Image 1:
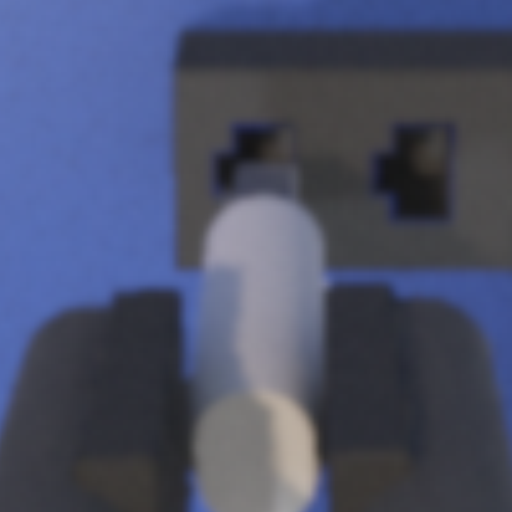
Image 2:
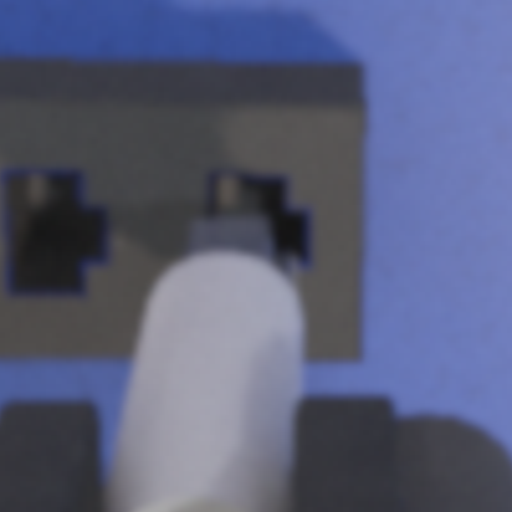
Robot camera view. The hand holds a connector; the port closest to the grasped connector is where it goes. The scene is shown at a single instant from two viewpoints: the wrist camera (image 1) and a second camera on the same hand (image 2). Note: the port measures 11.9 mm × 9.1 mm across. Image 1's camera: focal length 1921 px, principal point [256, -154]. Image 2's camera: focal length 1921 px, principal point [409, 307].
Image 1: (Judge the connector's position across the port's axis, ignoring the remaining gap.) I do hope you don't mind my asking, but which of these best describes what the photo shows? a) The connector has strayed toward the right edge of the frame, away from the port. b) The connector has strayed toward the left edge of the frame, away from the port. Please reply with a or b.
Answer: a
